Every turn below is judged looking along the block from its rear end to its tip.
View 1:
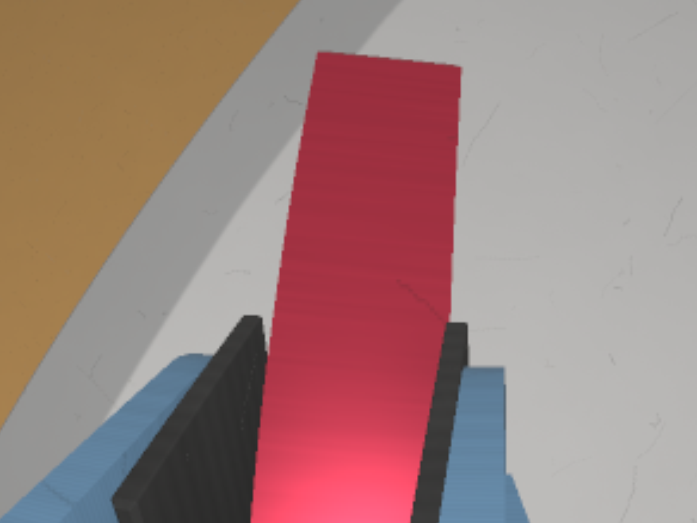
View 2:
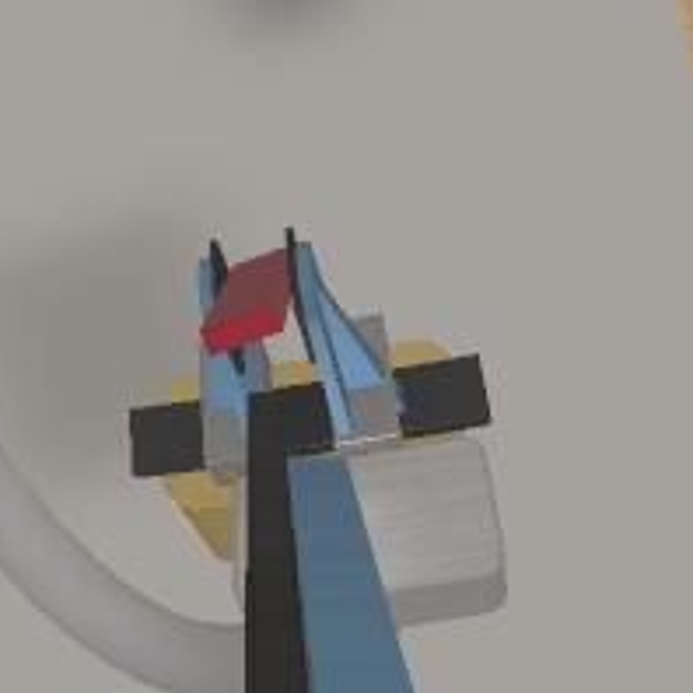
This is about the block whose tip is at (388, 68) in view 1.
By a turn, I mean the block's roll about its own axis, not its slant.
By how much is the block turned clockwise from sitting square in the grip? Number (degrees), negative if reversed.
+11

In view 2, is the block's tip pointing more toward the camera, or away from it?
toward

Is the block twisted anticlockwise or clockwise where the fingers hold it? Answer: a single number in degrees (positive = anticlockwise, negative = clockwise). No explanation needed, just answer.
-11
